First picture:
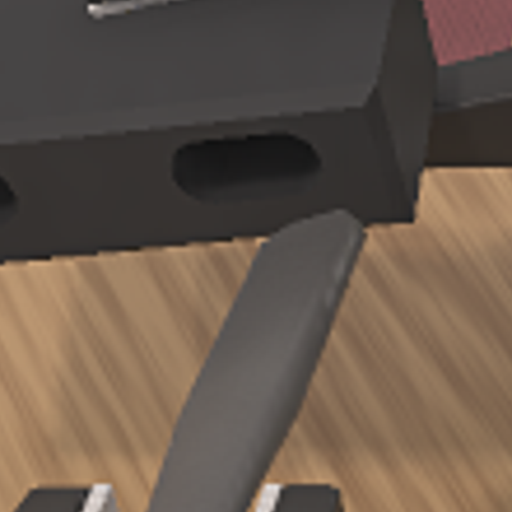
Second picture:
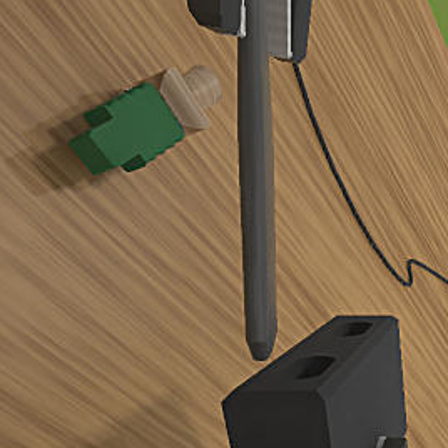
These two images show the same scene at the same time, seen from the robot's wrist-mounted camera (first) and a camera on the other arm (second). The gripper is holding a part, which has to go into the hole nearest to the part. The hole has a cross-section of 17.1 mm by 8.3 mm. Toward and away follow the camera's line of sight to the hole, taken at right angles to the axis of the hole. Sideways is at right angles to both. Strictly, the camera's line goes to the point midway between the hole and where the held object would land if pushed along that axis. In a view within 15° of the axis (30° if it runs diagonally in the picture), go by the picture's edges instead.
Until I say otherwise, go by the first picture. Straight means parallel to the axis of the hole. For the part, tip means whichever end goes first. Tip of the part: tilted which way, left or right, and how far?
6° to the right

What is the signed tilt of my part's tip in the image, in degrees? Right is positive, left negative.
6°

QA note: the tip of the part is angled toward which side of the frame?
Right

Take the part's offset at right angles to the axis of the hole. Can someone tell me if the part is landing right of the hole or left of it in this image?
It's landing right of it.

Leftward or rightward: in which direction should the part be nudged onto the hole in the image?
Leftward

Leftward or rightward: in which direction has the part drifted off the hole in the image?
Rightward

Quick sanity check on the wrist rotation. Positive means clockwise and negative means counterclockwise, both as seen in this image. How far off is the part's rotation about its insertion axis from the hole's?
-12°

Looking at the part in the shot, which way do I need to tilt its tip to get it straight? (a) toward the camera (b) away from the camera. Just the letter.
a

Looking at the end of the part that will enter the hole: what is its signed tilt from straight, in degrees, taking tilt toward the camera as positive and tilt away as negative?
-5°

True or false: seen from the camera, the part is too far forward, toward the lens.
False

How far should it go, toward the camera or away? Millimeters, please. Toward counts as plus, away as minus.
+1.5 mm
